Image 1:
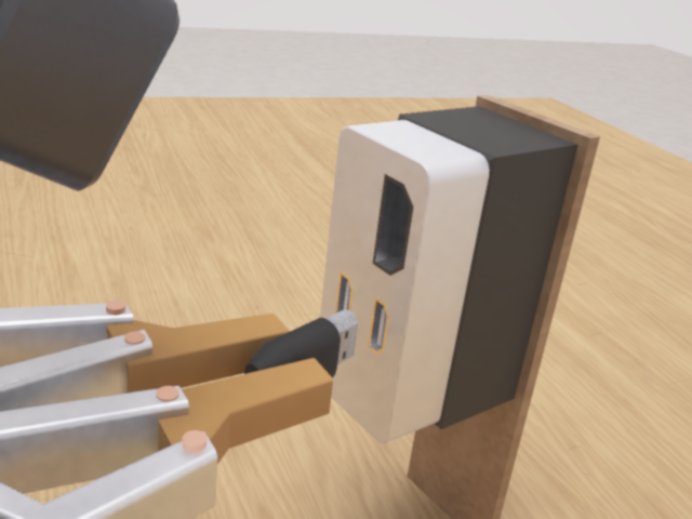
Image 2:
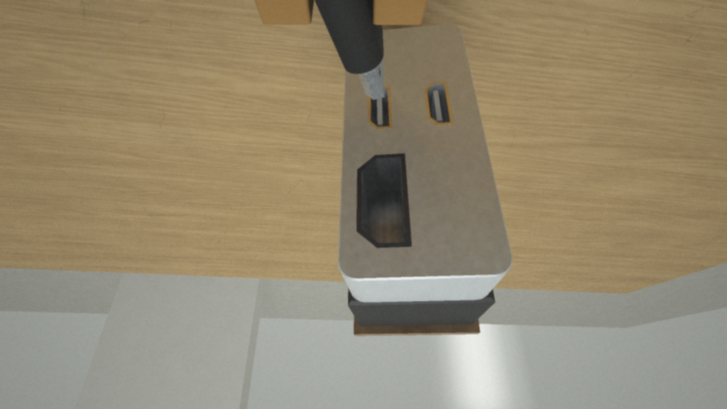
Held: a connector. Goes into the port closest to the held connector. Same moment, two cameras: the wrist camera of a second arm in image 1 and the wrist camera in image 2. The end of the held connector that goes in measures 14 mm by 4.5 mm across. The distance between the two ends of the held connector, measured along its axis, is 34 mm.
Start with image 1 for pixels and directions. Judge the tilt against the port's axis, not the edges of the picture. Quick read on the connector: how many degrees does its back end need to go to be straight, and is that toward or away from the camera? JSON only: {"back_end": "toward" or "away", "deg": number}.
{"back_end": "away", "deg": 10}
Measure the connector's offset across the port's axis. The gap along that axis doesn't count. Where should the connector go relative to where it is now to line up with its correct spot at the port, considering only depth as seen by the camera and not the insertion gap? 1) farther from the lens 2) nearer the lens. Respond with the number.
1
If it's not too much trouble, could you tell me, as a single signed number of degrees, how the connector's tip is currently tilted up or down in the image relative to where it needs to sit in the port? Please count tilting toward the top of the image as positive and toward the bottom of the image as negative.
+8°
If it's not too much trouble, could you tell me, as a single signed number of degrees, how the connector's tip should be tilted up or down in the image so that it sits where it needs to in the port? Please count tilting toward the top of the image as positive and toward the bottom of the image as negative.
-8°
